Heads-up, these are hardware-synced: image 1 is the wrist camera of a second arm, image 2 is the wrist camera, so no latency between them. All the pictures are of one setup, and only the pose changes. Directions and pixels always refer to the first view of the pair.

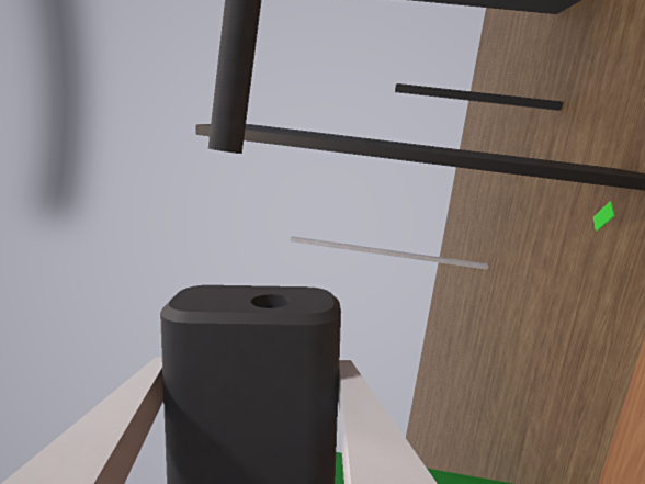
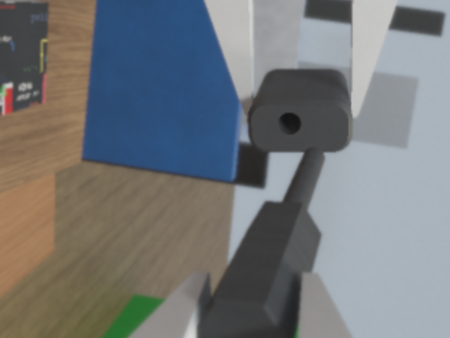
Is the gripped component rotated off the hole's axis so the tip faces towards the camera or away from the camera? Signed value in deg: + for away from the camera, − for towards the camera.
1

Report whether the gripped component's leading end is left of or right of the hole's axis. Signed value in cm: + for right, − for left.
-0.84

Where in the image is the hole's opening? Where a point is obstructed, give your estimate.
(270, 301)

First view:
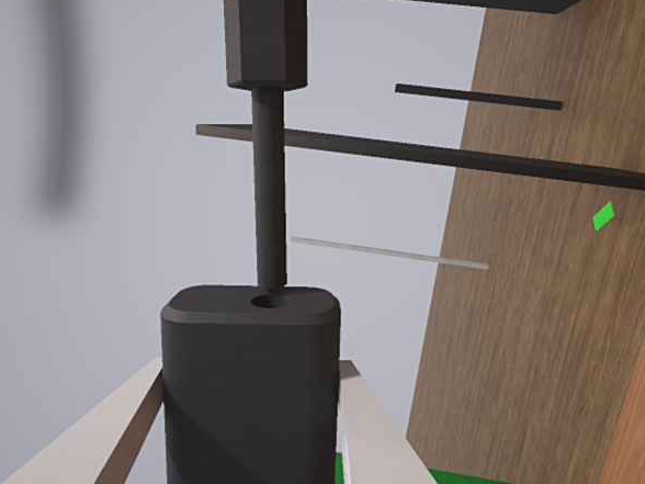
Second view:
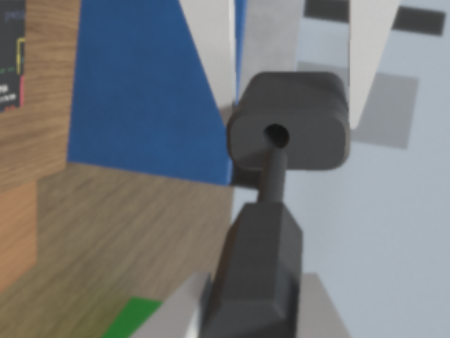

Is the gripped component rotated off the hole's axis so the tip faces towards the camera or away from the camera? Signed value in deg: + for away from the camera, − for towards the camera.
0

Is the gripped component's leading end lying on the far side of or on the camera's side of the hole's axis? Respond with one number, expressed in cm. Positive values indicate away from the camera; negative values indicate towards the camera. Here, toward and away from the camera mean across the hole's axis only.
0.56

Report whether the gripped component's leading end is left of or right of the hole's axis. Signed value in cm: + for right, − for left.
0.04

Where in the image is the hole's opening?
(270, 301)

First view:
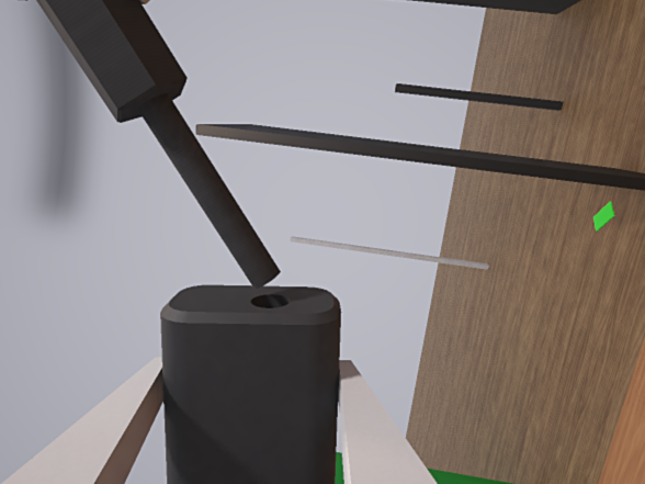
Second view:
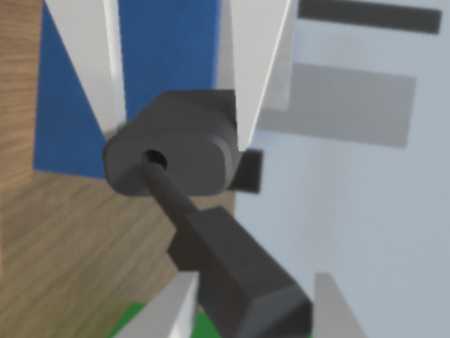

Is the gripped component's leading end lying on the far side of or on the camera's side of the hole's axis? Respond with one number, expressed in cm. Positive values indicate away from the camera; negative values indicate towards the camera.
0.15

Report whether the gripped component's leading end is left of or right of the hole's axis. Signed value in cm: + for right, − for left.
-0.06

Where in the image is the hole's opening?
(270, 301)

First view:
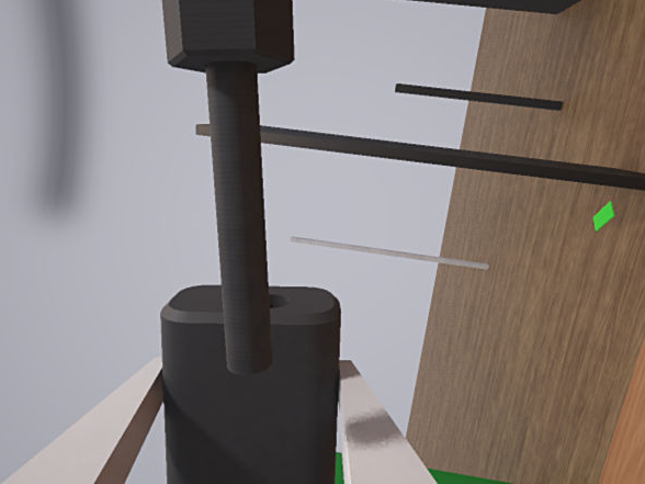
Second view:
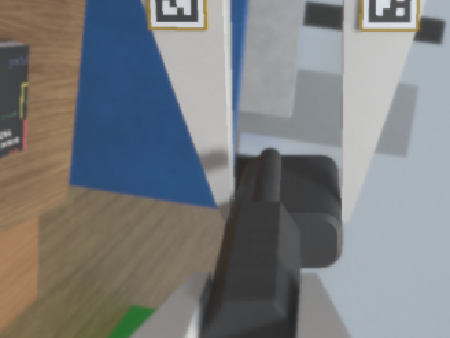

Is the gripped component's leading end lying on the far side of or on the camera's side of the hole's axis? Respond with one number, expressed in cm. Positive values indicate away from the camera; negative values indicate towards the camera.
-2.50

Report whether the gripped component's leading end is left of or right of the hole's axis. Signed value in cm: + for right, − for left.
-0.32

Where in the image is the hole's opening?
(270, 301)

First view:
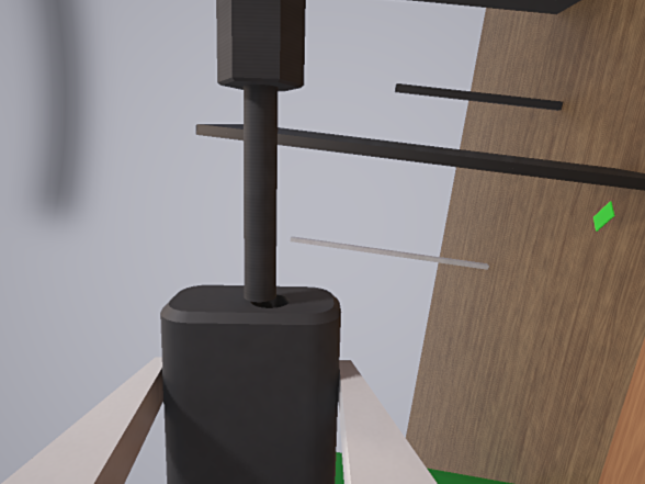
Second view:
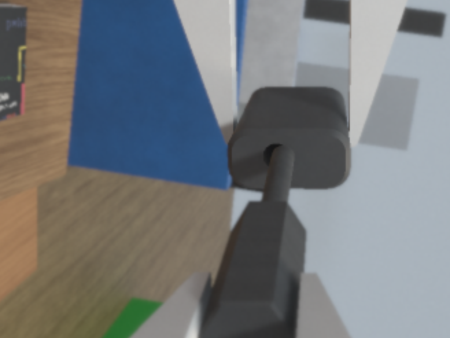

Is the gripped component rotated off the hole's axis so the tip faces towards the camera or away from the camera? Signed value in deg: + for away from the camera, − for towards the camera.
0

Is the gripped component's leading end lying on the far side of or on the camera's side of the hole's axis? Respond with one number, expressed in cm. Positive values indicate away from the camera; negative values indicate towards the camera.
-0.03

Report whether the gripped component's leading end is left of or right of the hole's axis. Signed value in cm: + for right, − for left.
-0.20

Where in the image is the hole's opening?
(270, 301)
